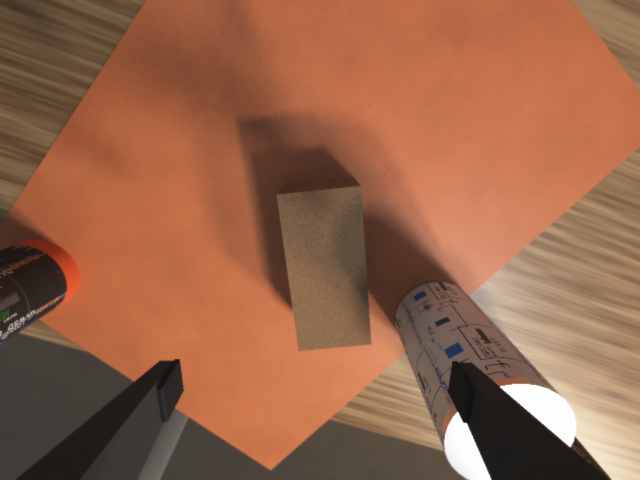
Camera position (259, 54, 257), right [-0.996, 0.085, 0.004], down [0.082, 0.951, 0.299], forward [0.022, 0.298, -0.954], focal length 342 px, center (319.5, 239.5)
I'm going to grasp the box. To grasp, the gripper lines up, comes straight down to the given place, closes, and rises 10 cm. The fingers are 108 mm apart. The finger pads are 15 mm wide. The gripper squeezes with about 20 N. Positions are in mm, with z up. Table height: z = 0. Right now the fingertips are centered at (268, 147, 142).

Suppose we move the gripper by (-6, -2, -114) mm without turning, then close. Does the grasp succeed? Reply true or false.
true

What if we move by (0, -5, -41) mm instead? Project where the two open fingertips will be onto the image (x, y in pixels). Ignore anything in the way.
(210, 311) and (420, 313)

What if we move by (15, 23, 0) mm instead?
(157, 421) and (412, 422)
